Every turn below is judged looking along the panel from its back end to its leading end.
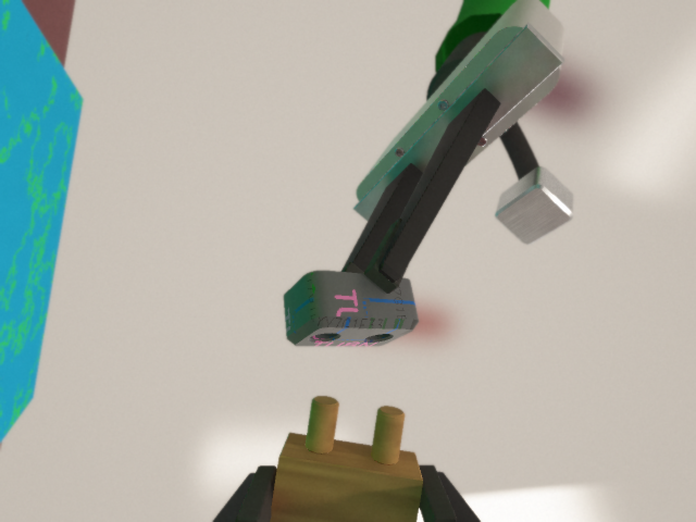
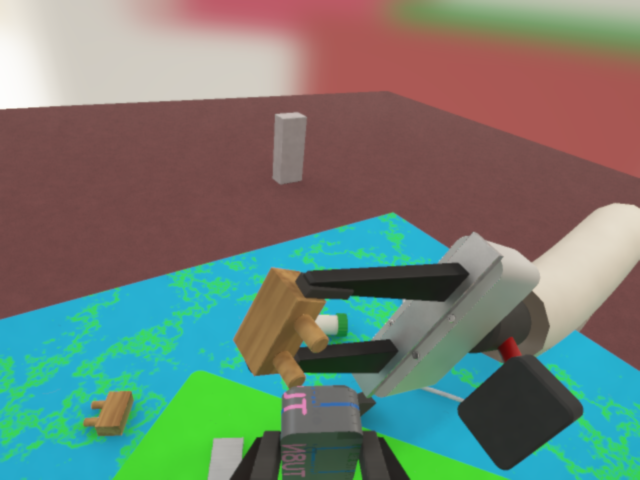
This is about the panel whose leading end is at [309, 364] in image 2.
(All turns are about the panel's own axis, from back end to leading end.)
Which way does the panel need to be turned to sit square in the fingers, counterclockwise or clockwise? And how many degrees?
Clockwise, 2°
